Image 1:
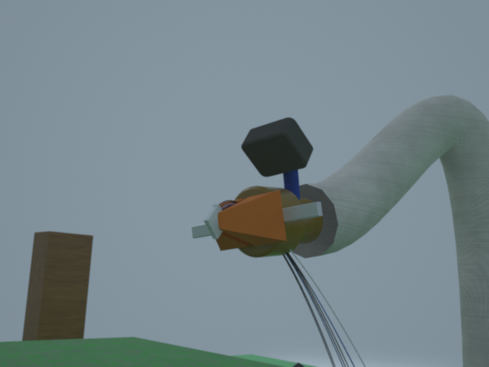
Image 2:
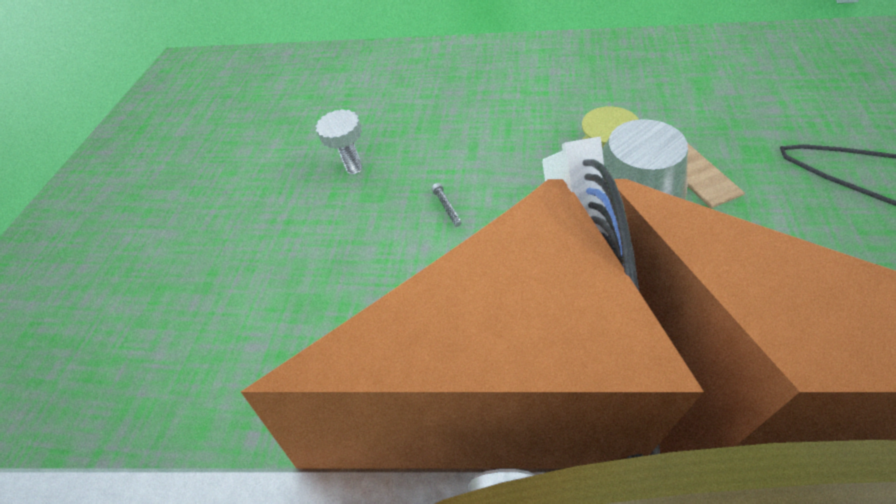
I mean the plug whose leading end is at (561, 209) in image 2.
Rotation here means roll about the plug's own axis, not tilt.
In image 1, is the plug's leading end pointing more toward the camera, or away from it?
toward
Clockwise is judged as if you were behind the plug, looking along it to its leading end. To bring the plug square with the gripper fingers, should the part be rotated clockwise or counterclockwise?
clockwise
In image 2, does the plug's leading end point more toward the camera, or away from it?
away
